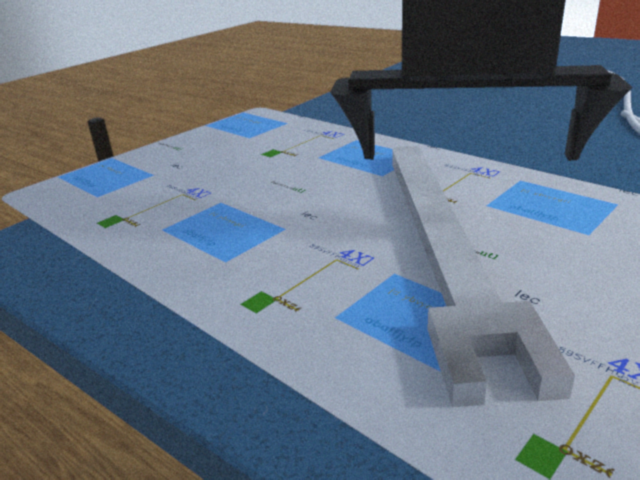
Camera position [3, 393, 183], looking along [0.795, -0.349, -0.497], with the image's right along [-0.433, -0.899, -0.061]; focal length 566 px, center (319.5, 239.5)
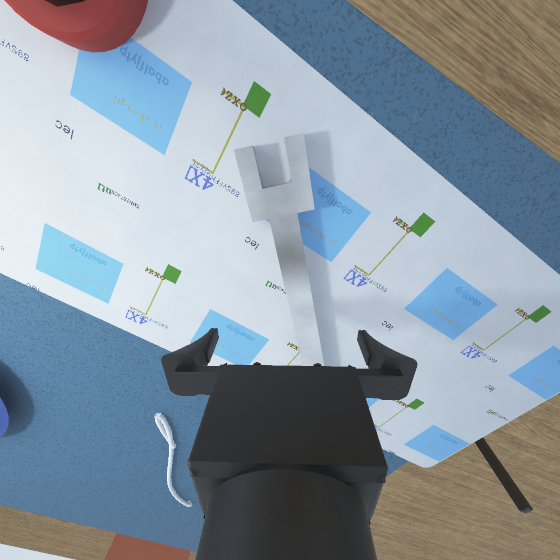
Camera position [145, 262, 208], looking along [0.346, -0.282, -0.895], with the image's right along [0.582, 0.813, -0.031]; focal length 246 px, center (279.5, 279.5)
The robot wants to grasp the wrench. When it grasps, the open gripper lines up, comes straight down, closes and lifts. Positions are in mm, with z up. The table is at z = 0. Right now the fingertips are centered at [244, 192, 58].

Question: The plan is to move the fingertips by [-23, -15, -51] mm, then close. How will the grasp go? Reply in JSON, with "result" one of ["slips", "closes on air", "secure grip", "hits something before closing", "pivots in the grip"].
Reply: {"result": "secure grip"}

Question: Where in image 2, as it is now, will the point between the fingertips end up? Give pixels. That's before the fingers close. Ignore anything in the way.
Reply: [259, 289]

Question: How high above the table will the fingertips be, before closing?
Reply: 7 mm
